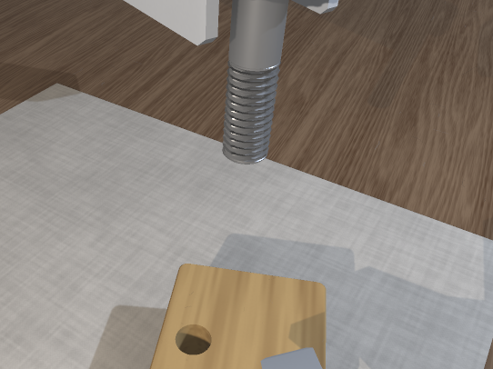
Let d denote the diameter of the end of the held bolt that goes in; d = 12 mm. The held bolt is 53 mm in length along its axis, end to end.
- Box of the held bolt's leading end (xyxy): [222, 140, 267, 165]
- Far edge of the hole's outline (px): (194,324)
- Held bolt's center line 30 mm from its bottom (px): (256,35)

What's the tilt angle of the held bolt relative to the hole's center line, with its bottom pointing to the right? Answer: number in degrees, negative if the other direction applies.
-1

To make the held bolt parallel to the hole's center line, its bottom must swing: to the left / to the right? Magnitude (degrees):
Right, 1°
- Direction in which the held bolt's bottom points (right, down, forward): [0.00, 0.75, 0.66]
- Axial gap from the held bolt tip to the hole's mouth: 84 mm
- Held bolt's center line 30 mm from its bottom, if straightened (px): (254,37)
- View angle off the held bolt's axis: 57°

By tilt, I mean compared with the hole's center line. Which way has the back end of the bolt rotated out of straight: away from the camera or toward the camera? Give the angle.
Away from the camera, 2°

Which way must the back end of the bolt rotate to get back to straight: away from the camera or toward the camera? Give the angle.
Toward the camera, 2°
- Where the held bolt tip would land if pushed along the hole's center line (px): (229,339)
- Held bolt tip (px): (244,152)
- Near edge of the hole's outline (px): (192,355)
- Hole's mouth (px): (193,339)
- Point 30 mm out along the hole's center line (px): (193,287)
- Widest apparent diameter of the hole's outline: 36 px
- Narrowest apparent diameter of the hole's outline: 30 px
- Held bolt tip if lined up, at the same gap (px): (192,152)
